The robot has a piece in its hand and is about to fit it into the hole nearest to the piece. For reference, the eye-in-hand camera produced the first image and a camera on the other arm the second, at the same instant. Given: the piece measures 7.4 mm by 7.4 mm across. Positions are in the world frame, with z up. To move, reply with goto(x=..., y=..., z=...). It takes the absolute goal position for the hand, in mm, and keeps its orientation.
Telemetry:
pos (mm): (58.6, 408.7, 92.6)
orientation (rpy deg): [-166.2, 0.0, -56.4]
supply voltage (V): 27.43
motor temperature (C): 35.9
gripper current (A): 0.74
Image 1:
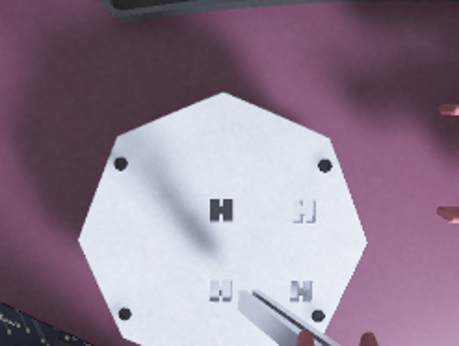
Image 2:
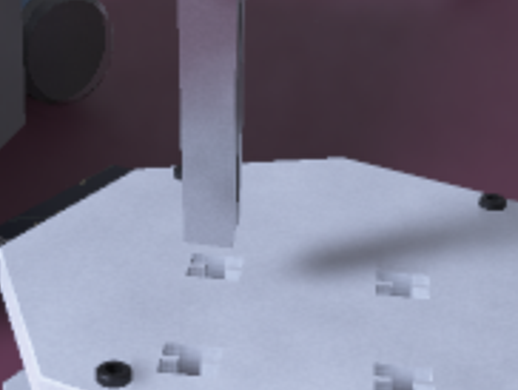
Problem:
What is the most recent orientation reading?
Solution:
[-166.2, 0.0, -56.4]
